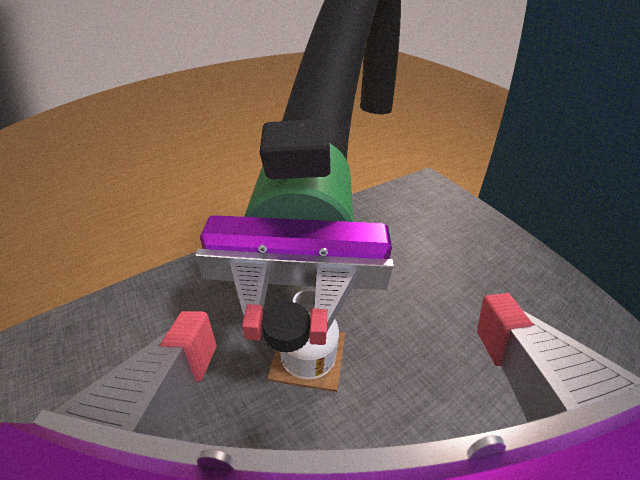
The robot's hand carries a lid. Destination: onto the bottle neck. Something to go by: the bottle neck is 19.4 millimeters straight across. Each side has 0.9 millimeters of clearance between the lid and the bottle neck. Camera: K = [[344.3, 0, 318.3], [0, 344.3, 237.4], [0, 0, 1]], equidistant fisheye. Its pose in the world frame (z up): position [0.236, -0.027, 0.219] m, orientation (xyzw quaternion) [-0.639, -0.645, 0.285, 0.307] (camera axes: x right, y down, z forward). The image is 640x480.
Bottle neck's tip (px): (309, 301)
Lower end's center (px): (286, 332)
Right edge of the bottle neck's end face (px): (326, 301)
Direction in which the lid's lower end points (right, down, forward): [-0.03, 0.76, 0.65]
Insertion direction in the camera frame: [-0.03, 0.76, 0.65]

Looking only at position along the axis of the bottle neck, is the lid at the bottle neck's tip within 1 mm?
Yes
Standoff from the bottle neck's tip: 0.0006 m
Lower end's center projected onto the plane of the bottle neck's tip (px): (286, 333)
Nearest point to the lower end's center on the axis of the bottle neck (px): (309, 300)

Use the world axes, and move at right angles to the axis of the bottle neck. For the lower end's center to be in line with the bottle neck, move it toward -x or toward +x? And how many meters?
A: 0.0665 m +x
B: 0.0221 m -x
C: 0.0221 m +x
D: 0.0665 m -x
B

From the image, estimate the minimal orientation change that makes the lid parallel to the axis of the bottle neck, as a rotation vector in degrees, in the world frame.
[0, 0, 0]

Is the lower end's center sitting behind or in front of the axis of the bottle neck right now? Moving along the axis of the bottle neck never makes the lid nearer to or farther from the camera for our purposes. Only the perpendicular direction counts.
In front

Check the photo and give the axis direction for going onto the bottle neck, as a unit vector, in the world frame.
[0.00, 0.00, -1.00]
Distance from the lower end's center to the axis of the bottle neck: 0.0249 m
